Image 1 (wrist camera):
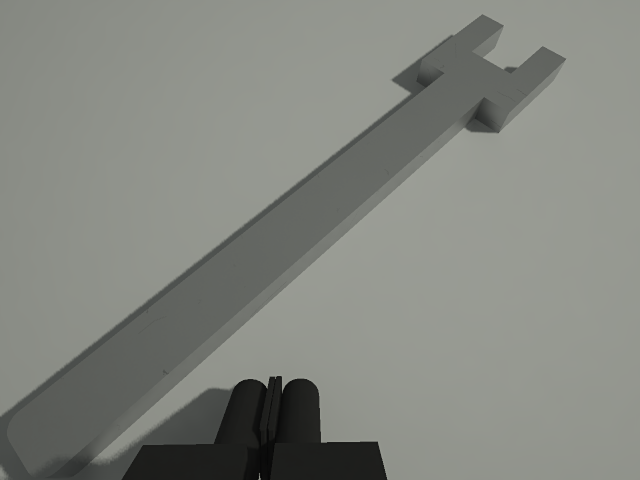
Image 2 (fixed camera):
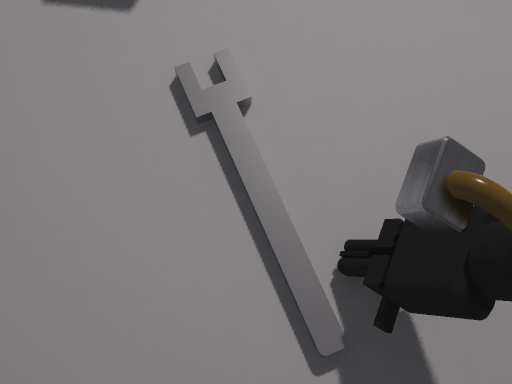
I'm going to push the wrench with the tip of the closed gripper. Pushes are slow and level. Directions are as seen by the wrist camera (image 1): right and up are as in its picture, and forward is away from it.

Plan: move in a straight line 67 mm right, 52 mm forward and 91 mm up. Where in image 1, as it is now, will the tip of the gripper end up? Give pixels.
(452, 131)

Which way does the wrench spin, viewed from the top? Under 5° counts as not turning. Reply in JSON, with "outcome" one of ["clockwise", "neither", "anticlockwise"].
{"outcome": "neither"}

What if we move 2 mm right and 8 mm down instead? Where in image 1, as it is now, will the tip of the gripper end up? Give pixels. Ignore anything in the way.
(283, 429)
